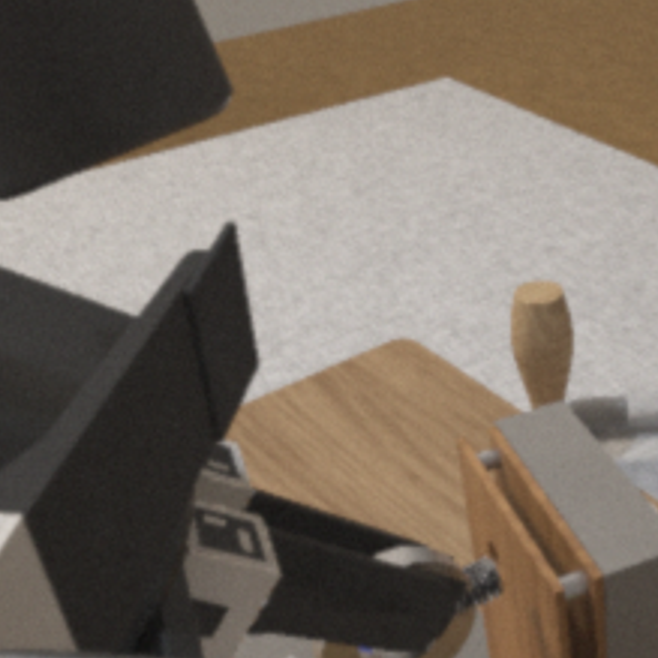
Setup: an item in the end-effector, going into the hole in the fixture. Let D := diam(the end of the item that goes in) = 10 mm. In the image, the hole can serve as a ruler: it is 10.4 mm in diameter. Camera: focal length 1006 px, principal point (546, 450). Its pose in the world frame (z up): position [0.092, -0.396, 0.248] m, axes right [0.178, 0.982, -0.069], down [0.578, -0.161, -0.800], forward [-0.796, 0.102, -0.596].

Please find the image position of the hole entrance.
(495, 560)
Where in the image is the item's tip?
(494, 575)
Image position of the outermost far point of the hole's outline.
(491, 561)
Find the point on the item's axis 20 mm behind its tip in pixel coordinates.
(415, 614)
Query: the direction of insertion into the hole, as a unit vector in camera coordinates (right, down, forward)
[0.91, -0.29, 0.28]
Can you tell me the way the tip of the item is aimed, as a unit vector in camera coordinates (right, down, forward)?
[0.84, -0.38, 0.38]
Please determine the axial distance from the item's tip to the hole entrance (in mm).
6 mm
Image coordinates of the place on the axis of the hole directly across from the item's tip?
(472, 568)
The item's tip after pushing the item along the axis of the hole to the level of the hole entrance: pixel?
(518, 566)
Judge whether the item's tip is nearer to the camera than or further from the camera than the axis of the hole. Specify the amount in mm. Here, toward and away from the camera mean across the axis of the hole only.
Can't tell exactly from this view: probably between 33 mm nearer and 17 mm nearer. A closer look or another angle would help.
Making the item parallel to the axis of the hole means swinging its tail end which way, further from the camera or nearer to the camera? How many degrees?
further, 5 deg
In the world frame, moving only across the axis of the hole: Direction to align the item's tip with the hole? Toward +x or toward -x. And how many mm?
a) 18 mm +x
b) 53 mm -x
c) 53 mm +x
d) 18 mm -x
d
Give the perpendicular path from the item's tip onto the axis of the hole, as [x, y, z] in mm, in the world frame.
[-17.9, -4.3, -13.2]
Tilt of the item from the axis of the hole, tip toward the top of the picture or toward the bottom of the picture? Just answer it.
up
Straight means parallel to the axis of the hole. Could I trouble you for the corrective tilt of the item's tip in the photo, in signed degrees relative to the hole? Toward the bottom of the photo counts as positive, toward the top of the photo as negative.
+7°
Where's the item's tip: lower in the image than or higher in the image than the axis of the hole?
lower
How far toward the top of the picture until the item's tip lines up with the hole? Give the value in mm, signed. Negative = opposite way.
3
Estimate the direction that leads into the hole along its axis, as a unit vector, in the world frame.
[-0.23, 0.97, 0.00]
